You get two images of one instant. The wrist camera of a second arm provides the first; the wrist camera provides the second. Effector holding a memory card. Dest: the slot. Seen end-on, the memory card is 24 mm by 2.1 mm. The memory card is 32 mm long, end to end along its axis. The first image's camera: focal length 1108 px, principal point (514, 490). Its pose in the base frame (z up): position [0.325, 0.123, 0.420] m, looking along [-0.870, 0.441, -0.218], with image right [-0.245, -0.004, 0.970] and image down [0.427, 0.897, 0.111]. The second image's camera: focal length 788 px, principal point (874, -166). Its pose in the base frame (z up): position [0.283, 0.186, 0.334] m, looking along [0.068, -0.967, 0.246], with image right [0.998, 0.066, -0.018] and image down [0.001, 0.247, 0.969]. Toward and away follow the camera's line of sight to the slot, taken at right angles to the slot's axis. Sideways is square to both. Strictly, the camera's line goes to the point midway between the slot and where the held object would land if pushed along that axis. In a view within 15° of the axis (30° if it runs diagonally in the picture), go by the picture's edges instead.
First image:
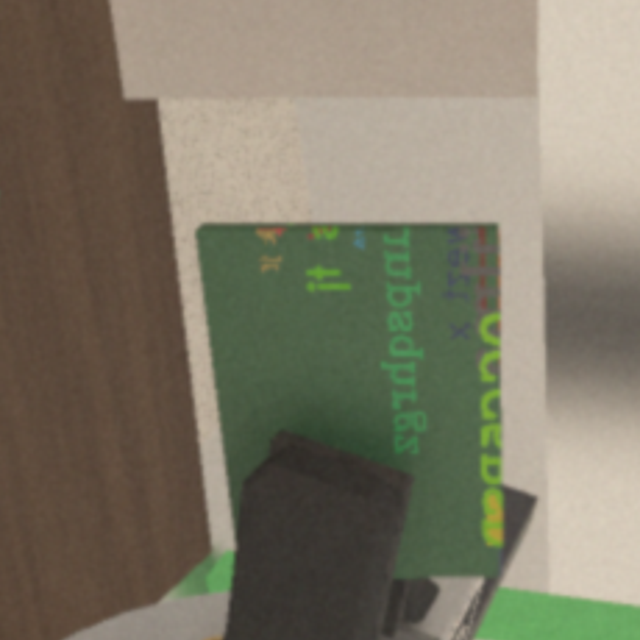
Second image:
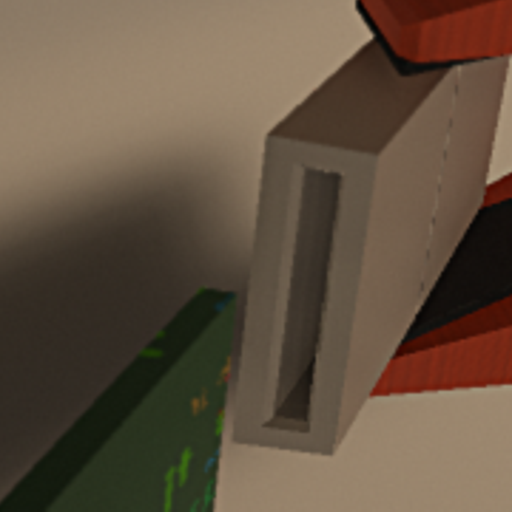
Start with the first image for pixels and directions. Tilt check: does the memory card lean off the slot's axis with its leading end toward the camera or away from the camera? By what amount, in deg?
0°

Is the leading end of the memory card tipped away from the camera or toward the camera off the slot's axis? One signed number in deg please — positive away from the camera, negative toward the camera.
0

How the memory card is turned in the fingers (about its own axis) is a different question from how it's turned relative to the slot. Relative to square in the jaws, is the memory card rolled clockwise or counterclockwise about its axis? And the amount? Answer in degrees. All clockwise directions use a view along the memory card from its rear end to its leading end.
16° clockwise

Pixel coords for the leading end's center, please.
(348, 224)

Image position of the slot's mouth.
(338, 91)

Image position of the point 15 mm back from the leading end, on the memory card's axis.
(360, 401)

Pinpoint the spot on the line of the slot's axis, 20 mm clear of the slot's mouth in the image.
(356, 344)

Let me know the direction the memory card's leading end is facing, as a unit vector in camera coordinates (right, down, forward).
[0.00, -0.90, -0.44]

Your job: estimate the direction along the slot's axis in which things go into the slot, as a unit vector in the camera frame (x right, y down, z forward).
[0.00, -0.90, -0.44]

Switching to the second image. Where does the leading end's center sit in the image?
(207, 433)

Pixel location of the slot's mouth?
(301, 305)

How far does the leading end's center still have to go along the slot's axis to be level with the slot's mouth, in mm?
10.0 mm

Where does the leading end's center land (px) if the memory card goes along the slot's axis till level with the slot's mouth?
(303, 307)

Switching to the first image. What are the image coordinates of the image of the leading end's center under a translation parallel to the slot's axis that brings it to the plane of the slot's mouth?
(339, 91)

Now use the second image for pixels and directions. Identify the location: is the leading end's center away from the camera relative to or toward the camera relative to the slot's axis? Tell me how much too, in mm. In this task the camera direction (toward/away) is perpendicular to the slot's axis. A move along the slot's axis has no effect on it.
0.0 mm
